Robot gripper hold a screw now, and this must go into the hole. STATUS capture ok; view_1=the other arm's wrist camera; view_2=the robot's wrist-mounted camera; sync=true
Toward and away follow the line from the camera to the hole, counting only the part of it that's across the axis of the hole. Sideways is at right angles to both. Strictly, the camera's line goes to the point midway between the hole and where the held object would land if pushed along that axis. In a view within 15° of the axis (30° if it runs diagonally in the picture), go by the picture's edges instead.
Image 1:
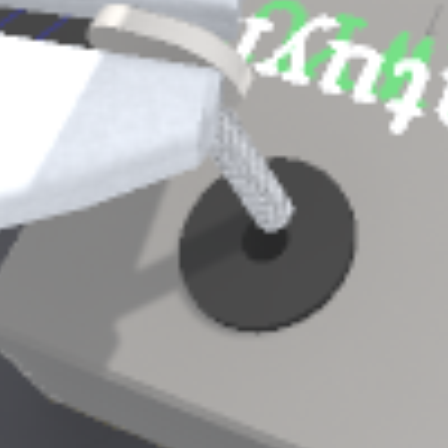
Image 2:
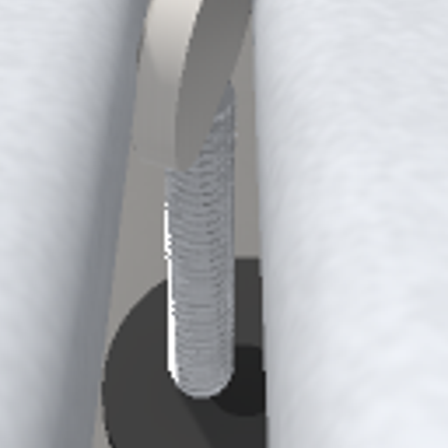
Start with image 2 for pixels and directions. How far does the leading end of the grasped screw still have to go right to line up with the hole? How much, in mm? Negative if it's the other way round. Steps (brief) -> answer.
Tip at (201, 369), hole at (244, 379)
Gap along the axis ≈ 0.2 mm
Pushed straight in, it lands at (201, 371)
Its miss has a component of 42.9 px left
Scale that way ≈ 15.89 px/mm
Offset = 42.9 / 15.89 = 2.7 mm
Answer: 2.7
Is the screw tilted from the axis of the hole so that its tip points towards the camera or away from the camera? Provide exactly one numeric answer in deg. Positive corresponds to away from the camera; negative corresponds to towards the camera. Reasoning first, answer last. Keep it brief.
If it were straight, the screw would be seen about 33° from end-on
It's seen about 32° from end-on
Its rear end leans 33 - 32 = 1° towards the camera, so its tip points away from the camera
Answer: 1
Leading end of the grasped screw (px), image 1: (274, 213)
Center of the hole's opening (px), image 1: (265, 239)
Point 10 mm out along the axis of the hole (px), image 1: (234, 192)
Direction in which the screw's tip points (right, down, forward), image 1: [0.29, 0.61, 0.74]
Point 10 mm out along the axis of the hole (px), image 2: (245, 278)
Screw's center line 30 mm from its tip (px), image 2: (198, 26)
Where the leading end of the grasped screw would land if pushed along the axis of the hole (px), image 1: (274, 214)
